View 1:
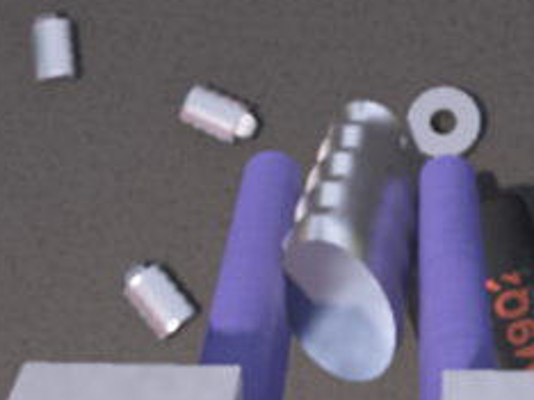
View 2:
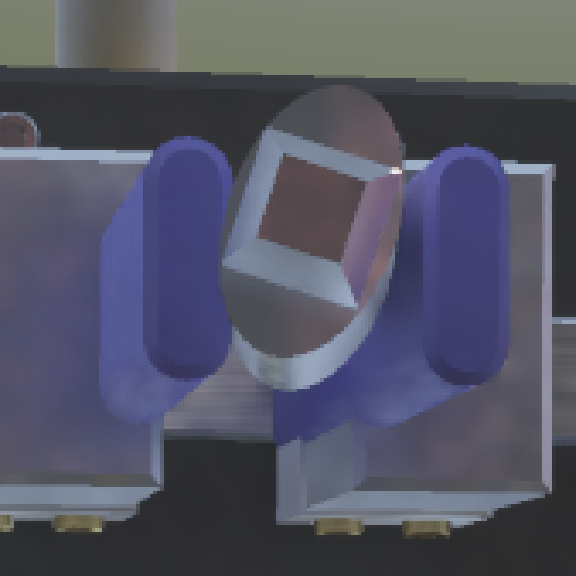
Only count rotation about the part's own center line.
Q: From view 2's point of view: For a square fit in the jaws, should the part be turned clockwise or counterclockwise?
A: Counterclockwise
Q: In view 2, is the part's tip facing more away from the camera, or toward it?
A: Toward
